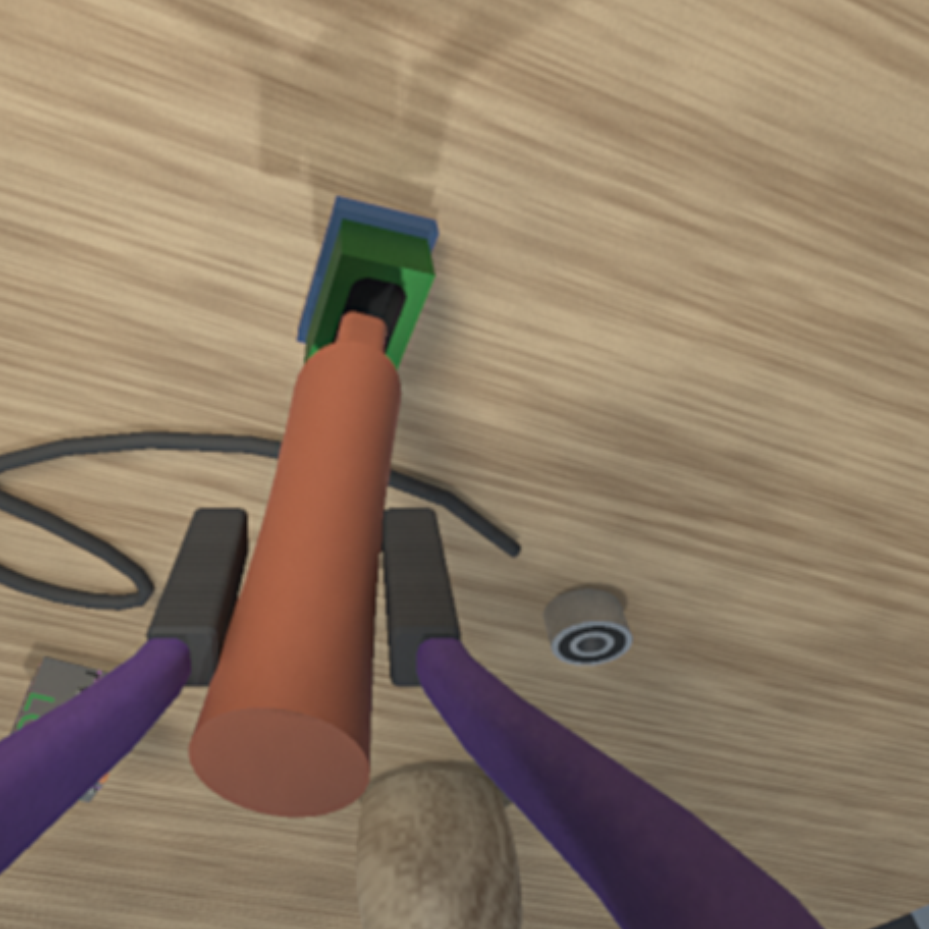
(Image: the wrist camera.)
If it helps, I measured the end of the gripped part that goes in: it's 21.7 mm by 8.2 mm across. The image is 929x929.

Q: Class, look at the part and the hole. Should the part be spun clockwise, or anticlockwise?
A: clockwise
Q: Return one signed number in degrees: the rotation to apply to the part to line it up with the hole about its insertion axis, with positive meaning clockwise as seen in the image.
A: 2
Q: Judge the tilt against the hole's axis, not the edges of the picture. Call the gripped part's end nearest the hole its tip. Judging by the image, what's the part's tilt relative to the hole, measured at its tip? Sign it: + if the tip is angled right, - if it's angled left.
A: 7°
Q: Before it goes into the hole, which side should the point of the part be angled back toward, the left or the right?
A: It should be angled back toward the left.
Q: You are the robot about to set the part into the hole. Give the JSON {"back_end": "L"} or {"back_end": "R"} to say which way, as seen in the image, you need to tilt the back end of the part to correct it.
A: {"back_end": "R"}
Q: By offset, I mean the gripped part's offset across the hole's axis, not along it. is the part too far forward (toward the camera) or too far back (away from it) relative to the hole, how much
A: too far back, 2 mm
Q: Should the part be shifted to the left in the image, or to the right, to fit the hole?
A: It should be shifted to the right.
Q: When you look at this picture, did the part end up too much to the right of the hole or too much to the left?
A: left
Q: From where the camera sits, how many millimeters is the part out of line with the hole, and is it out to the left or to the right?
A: 2 mm, to the left
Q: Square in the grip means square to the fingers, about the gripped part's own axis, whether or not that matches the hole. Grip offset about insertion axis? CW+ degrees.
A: +13°
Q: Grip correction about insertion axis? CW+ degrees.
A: -13°
